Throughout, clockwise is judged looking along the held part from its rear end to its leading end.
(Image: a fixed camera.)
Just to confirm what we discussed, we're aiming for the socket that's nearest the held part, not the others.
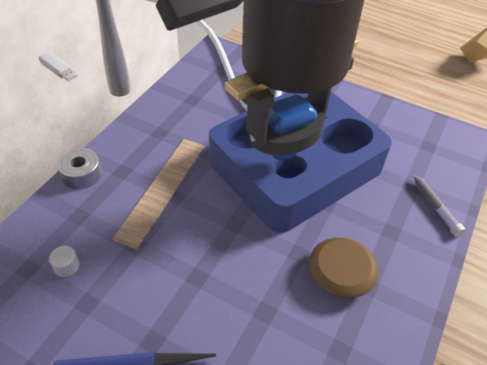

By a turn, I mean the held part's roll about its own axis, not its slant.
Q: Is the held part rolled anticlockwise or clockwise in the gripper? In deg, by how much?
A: 10° clockwise
